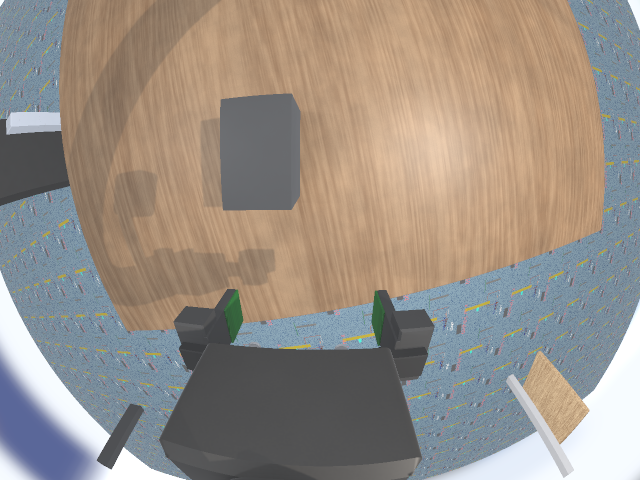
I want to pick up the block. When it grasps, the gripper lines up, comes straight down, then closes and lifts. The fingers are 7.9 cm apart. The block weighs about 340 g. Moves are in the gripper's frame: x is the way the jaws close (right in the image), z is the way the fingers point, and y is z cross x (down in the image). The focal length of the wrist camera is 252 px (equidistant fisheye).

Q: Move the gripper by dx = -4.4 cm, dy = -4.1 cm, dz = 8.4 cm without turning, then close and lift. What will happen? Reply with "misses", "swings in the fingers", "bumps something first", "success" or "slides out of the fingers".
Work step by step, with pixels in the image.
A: Open fingertips: (217, 210) and (305, 208)
Their height above the table: 5.6 cm
Way in: clear.
The fingers overlap it by 1.8 cm from their tips.
Width at the pads: 5.6 cm
Once gripped, the pads press on it head-on.
Weight: about 340 g
Center of mass: (265, 153), 4.3 cm horizontally from the middle of where it's gripped
The pads can hold that.
Answer: success

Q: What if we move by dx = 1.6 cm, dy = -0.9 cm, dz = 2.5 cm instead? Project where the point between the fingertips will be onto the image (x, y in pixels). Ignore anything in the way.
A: (331, 274)

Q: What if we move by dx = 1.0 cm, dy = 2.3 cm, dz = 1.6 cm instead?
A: (322, 322)

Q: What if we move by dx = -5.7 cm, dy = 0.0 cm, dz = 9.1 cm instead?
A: (251, 251)

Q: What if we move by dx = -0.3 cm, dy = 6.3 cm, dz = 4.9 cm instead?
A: (308, 335)

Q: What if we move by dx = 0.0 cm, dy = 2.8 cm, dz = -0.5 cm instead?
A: (307, 348)

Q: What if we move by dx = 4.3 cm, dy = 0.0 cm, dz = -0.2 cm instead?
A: (378, 308)

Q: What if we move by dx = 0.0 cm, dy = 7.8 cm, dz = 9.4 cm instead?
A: (313, 319)

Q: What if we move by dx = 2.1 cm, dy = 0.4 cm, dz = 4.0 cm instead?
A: (338, 281)
